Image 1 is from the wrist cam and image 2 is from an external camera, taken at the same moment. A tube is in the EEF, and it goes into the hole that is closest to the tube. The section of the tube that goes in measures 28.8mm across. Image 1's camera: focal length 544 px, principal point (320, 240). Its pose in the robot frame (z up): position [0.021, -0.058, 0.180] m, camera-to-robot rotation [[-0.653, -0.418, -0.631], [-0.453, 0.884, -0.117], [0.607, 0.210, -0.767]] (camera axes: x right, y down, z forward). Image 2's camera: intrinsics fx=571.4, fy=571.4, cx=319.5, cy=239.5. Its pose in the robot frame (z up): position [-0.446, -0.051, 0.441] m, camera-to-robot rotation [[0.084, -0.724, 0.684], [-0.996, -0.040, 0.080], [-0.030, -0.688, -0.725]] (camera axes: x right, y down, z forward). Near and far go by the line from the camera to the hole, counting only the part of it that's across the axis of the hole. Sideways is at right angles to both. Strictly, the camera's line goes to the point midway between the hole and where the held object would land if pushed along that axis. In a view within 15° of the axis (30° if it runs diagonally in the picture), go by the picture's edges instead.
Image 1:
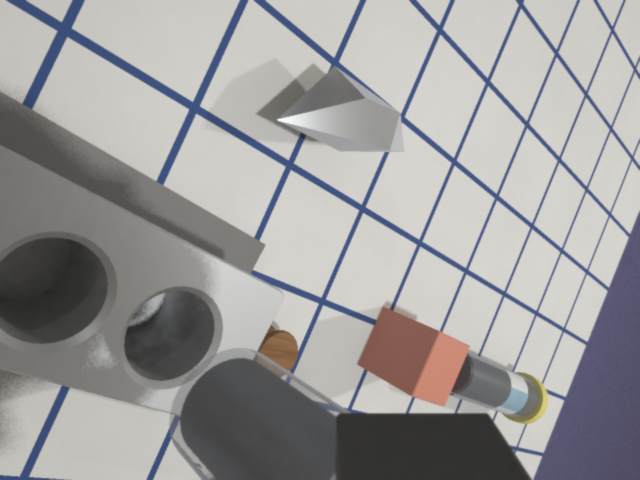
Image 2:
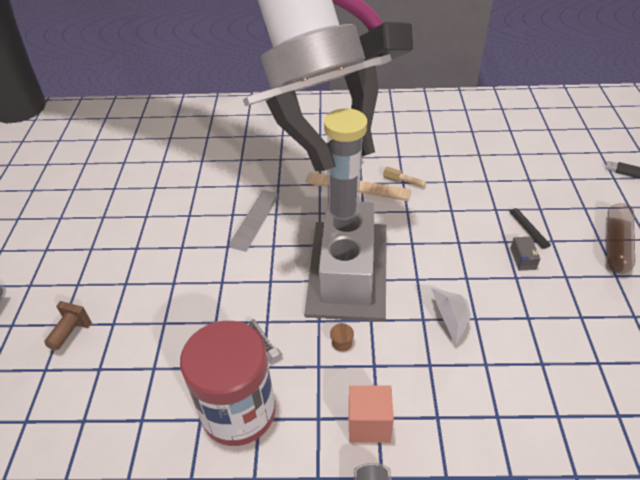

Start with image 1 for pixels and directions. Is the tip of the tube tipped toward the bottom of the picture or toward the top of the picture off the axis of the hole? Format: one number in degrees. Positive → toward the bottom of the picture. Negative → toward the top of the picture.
1
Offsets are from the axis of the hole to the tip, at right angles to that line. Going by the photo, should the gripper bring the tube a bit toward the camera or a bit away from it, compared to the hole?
A bit away from the camera, 5.2 mm.
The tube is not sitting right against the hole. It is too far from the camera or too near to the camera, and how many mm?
Too near to the camera, by 5.2 mm.
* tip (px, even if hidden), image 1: (225, 404)
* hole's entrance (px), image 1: (174, 338)
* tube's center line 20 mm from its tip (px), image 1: (271, 445)
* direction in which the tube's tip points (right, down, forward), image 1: [-0.61, -0.18, 0.77]
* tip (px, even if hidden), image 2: (342, 210)
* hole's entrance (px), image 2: (344, 248)
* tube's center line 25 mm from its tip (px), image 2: (343, 189)
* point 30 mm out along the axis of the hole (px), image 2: (344, 226)
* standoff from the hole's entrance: 45.3 mm
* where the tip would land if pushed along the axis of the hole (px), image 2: (342, 243)
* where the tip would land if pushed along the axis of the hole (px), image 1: (154, 338)
